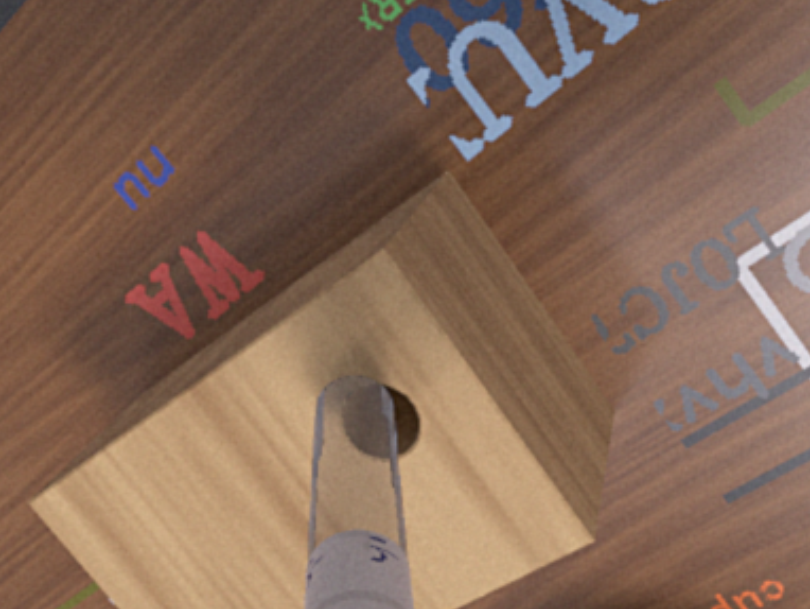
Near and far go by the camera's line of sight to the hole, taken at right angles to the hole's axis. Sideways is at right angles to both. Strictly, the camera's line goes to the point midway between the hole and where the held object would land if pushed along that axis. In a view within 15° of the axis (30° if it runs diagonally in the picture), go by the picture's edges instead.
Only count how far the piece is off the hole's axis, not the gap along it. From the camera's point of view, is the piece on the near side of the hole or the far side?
The near side.
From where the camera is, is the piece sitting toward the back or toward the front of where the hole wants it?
front
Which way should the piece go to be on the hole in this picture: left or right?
right
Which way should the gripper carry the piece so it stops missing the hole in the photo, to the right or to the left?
It should carry it to the right.
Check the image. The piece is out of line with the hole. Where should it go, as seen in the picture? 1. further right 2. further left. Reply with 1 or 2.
1
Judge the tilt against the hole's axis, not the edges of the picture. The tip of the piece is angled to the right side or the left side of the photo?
It is angled to the left side.
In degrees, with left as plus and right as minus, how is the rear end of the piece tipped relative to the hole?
-13°
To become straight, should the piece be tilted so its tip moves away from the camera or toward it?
It should be tilted so its tip moves toward the camera.
